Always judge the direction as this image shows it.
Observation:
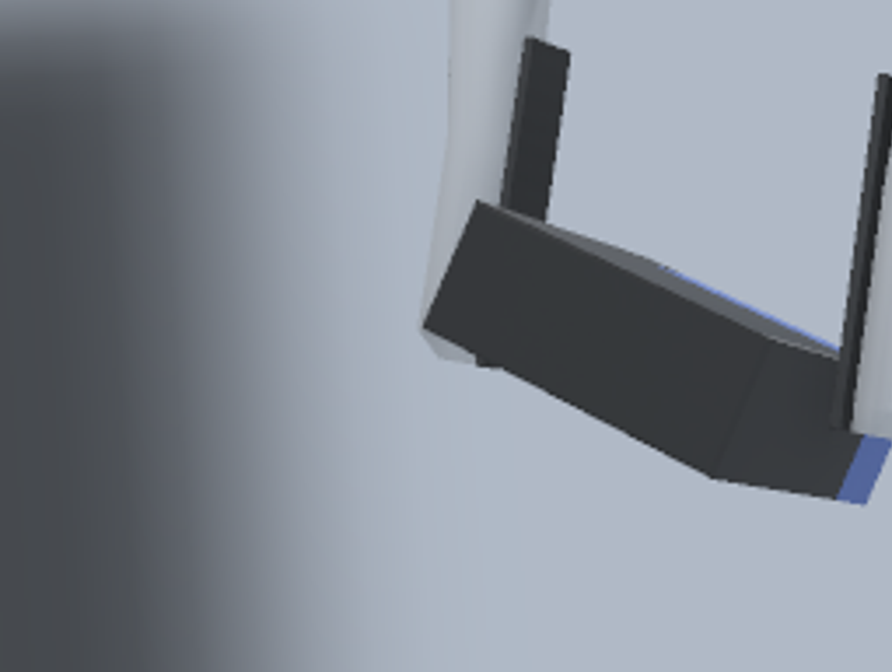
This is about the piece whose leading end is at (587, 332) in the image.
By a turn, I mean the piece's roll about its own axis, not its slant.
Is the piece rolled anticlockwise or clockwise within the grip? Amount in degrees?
clockwise, 15.4°
